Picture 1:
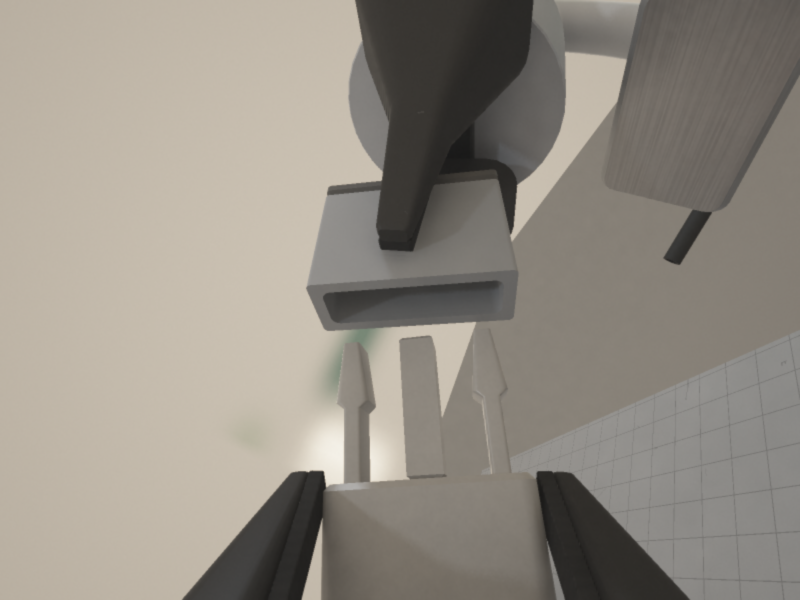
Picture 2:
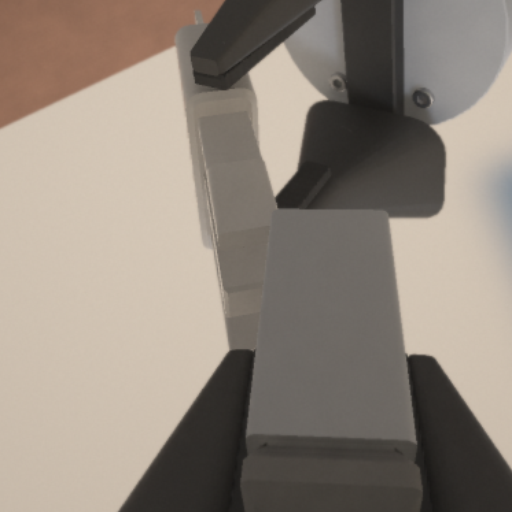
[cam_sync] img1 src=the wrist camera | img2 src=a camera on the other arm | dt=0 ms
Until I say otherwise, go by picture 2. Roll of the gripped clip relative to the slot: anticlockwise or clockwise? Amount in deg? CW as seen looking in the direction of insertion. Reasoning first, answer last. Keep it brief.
Across its tip, its midline runs from (225, 306) to (283, 295)
Matched to the slot, that would run from (225, 307) to (283, 295)
So it's rolled about 2° anticlockwise
=> 2 degrees anticlockwise

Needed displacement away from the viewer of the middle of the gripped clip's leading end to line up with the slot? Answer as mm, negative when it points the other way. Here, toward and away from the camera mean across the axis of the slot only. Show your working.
Picture 2: tip at (254, 301), slot at (329, 312)
Picture 1: tip at (417, 342), slot at (413, 303)
Let g be the gap along the axis, d the offset away from picture 2's camera, and s the offset to the right in picture 2
s ≈ -9.4 mm
In picture 2 it looks 1.1 mm out along the axis: 0.79 g - 0.61 d - 0.05 s = 1.1
In picture 1 it looks 0.9 mm across the axis (right is positive): -0.98 d - 0.19 s = 0.9
Solving: g = 1.5 mm, d = 0.9 mm
=> -0.9

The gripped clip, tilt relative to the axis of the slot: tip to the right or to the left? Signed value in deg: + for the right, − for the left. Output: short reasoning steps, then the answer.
Tip at (254, 301)
30 mm back along its center line: (222, 154)
If it were straight, that would be at (272, 155)
The difference has a component of 49.2 px to the left
At about 5.95 px/mm, that's 49.2 / 5.95 = 8.3 mm
Its back end leans asin(8.3 / 30) = 16° that way, so its tip points to the right
=> 16

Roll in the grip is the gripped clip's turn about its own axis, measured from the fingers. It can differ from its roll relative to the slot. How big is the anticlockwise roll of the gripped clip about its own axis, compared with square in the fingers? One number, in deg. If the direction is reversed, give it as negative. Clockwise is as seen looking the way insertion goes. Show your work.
Across its tip, its midline runs from (225, 306) to (283, 295)
Square in the fingers, that would run from (225, 308) to (283, 293)
So it's rolled about 6° anticlockwise
=> 6

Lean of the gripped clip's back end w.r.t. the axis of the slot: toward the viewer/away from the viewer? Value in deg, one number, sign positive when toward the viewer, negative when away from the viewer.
1
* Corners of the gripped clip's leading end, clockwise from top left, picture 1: (343, 343), (490, 327), (489, 341), (354, 355)
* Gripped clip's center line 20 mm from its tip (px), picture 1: (426, 458)
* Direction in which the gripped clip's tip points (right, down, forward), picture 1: [-0.05, -0.91, 0.42]
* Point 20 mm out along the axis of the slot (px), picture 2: (329, 202)
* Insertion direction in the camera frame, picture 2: [-0.07, 0.56, -0.83]
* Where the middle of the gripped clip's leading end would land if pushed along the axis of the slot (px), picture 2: (253, 311)
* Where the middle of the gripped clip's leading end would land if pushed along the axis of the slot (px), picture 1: (417, 335)
